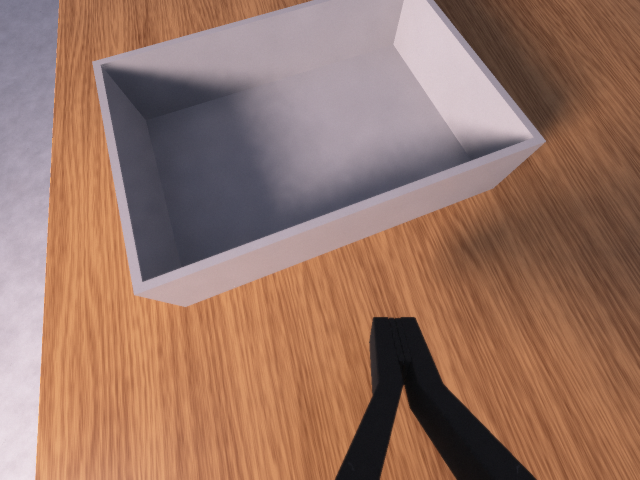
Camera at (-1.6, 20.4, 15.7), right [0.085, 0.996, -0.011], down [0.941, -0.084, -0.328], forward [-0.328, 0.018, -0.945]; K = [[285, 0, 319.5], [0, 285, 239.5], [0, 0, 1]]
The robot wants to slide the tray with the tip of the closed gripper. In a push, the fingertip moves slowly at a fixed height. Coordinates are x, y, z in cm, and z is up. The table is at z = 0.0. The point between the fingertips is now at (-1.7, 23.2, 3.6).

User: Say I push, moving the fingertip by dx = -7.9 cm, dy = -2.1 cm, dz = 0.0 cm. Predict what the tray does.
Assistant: It slides along with almost no turn.
